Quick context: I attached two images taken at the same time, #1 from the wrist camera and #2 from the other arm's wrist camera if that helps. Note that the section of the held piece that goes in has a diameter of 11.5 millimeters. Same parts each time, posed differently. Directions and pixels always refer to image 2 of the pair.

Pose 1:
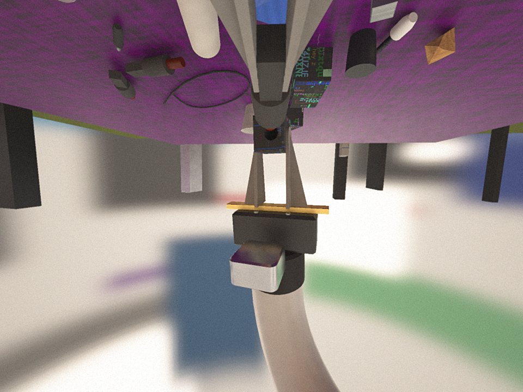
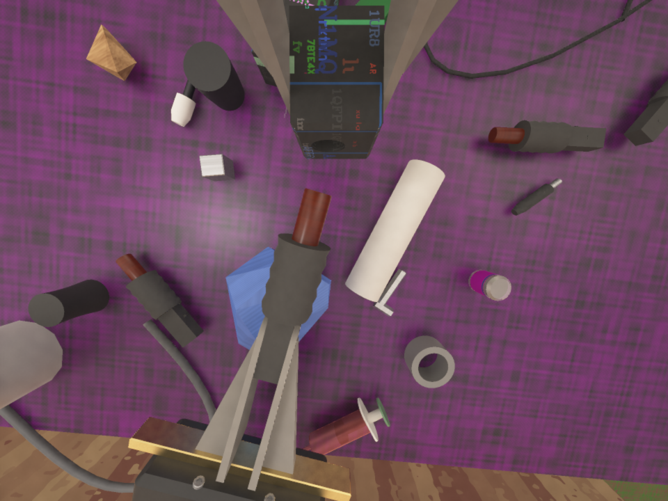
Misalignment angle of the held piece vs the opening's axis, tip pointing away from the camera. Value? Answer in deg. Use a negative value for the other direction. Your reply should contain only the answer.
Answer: -9
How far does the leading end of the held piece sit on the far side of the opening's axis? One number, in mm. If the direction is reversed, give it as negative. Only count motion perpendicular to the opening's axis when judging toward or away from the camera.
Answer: 4.9
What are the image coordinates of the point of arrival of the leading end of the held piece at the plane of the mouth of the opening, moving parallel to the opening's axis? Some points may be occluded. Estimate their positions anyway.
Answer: [318, 150]

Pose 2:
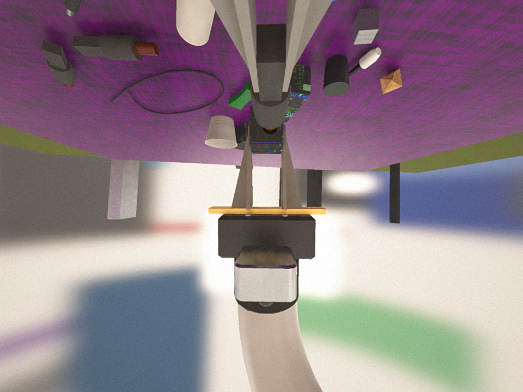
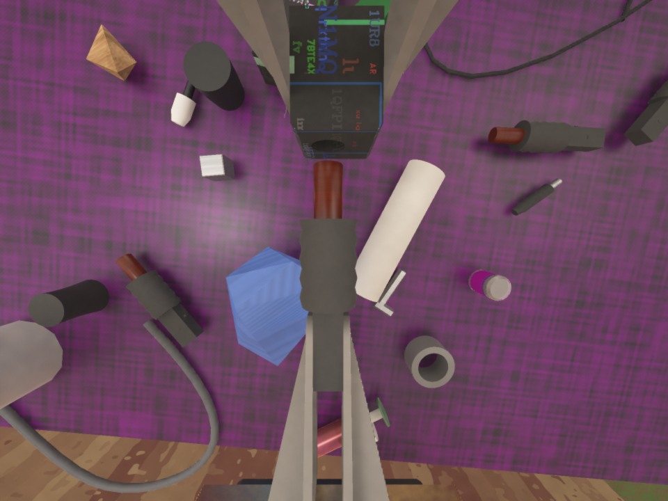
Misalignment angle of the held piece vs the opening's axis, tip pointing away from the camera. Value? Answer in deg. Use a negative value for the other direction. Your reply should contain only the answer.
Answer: 0
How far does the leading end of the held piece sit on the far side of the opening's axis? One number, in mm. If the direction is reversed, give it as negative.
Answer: 0.0
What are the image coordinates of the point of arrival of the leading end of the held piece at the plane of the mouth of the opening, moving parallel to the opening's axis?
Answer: [328, 146]

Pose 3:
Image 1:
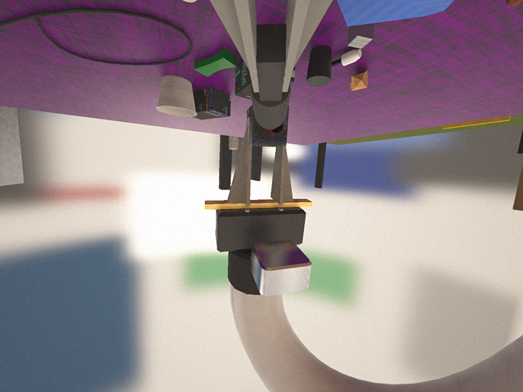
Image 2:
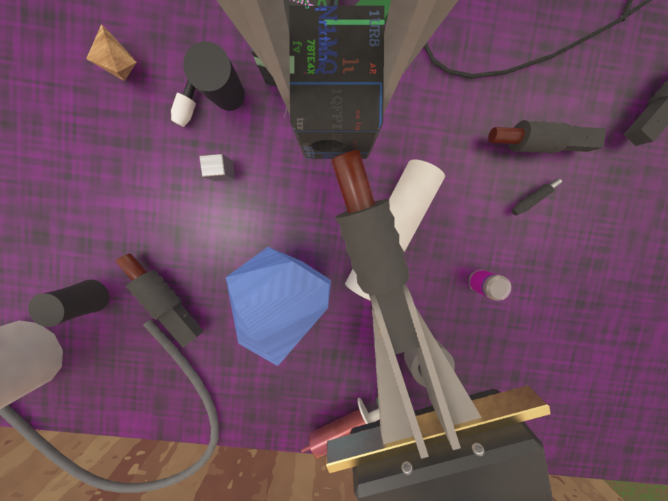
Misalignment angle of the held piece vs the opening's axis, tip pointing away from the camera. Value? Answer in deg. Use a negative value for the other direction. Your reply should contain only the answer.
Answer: -11
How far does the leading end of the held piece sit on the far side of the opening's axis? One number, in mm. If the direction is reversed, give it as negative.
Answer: 0.0
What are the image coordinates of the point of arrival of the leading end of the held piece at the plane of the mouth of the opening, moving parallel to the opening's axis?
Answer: [344, 146]

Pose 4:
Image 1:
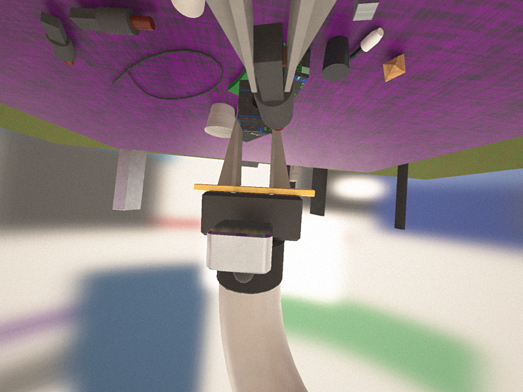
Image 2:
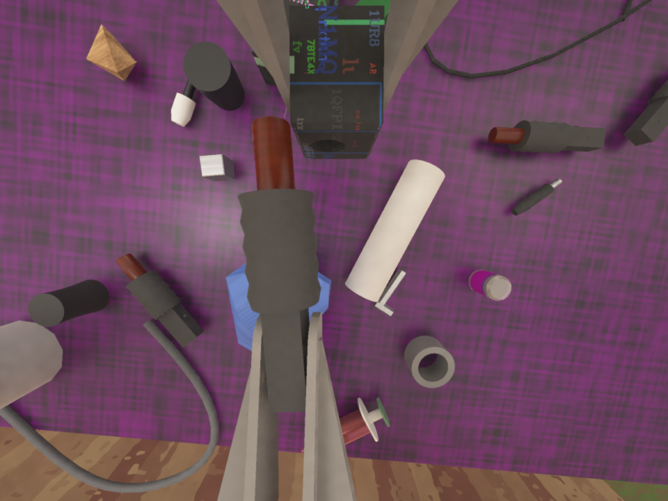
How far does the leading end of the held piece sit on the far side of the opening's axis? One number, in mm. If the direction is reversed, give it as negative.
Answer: -17.6
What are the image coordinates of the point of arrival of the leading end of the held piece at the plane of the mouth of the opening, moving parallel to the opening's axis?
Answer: [271, 123]

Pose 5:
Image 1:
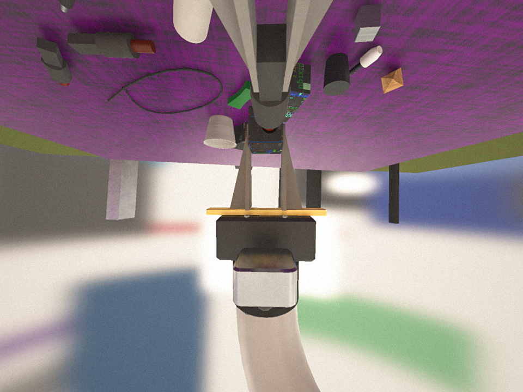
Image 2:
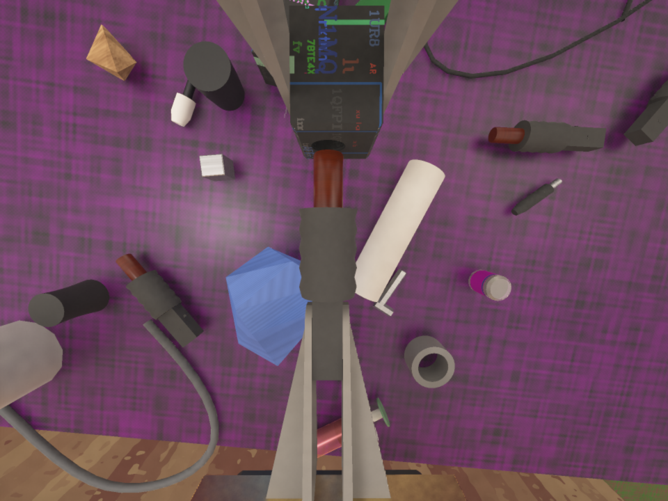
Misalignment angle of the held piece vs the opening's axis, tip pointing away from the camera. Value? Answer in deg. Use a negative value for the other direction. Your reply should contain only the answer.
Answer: 0
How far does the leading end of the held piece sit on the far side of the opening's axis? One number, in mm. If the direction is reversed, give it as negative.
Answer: 0.5
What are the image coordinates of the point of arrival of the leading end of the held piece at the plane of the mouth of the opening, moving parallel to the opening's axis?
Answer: [328, 146]
